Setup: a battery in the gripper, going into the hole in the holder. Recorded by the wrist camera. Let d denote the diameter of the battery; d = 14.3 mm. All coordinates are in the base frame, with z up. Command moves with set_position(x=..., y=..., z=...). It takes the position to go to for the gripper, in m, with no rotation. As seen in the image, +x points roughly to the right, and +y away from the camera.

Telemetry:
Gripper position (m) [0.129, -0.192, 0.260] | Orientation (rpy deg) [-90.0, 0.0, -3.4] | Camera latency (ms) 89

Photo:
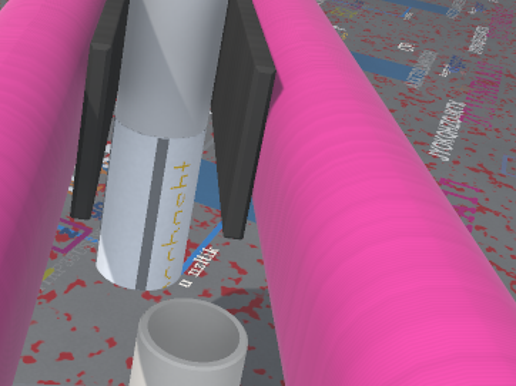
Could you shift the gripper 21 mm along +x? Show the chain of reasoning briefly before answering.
Now at [0.129, -0.192, 0.260]
Move by [0.021, 0.000, 0.000]
x: 0.129 + 0.021 = 0.150
y: -0.192 + 0.000 = -0.192
z: 0.260 + 0.000 = 0.260
So: set_position(x=0.150, y=-0.192, z=0.260)
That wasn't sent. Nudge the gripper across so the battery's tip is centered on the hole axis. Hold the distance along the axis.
set_position(x=0.139, y=-0.200, z=0.260)
